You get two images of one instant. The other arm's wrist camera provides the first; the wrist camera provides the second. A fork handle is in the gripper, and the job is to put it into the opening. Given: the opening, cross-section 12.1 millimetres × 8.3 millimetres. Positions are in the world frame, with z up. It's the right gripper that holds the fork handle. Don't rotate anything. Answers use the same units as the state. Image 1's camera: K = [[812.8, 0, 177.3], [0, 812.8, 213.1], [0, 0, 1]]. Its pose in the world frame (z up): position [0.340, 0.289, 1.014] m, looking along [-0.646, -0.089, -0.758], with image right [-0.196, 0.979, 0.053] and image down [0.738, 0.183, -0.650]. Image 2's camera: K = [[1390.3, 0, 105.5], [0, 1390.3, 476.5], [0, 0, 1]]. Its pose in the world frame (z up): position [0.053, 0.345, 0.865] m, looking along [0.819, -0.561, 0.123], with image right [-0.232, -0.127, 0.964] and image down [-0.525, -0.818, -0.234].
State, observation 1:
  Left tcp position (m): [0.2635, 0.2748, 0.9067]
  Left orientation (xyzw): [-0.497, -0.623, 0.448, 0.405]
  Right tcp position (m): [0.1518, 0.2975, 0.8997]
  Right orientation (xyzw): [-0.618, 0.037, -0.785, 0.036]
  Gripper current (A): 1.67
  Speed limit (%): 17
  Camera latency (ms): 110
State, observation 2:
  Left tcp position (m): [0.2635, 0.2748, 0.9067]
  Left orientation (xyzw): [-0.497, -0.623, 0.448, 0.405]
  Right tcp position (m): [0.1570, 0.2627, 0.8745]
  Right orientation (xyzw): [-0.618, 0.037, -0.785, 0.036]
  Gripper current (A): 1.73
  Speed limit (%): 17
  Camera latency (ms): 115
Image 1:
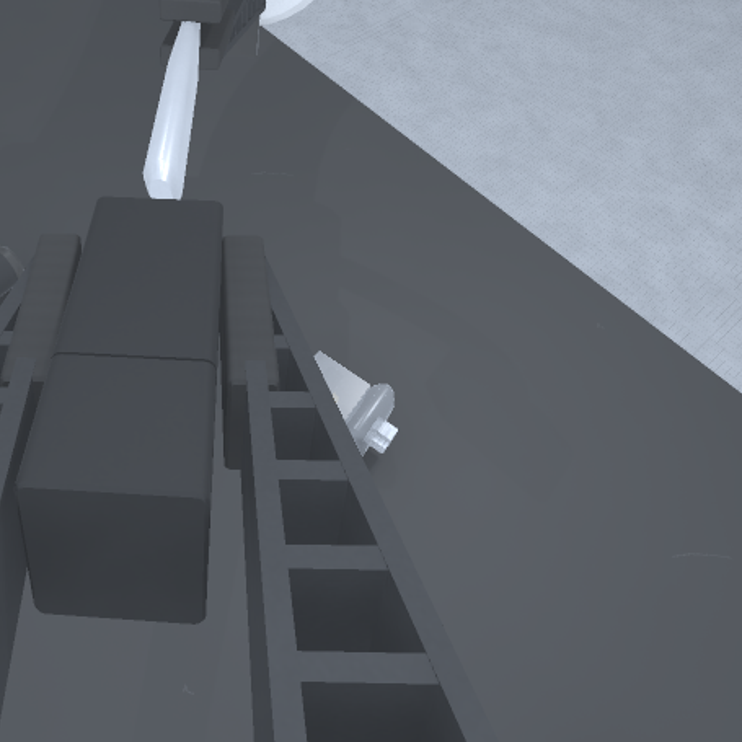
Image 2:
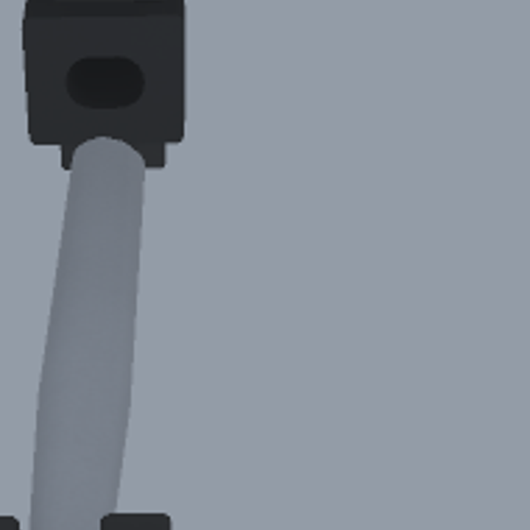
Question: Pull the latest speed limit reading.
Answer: 17%
